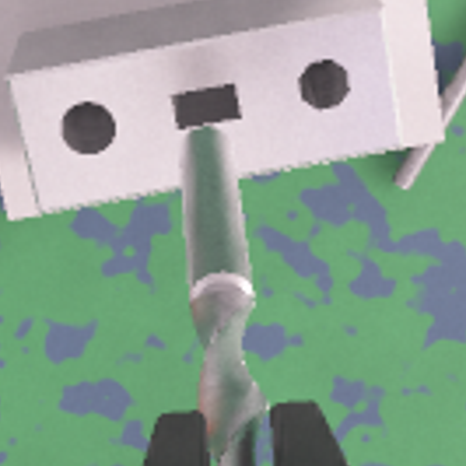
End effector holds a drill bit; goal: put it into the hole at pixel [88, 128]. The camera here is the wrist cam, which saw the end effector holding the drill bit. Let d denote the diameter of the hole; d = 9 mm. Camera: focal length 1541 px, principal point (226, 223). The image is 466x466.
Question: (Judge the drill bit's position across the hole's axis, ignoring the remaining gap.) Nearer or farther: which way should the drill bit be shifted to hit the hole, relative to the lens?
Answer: Farther
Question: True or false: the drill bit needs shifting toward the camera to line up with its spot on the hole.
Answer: False
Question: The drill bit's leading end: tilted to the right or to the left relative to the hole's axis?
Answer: Left
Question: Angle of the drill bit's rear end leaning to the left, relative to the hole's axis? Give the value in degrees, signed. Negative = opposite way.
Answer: -2
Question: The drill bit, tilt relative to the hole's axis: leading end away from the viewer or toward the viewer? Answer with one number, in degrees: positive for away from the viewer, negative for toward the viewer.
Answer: -11
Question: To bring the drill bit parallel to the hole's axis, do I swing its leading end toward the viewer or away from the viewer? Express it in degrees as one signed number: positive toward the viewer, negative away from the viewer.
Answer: -11
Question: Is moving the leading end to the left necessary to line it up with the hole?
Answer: Yes
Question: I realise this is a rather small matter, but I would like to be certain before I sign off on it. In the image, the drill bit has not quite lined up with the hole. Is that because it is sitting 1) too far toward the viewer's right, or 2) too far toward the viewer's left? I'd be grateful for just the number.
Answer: 1
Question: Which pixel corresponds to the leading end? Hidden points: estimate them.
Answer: (205, 148)
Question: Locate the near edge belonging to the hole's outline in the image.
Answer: (89, 101)
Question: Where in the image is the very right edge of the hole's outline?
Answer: (116, 129)
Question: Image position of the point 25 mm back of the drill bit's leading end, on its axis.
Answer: (215, 238)
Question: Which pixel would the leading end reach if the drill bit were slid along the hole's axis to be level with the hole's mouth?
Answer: (202, 109)
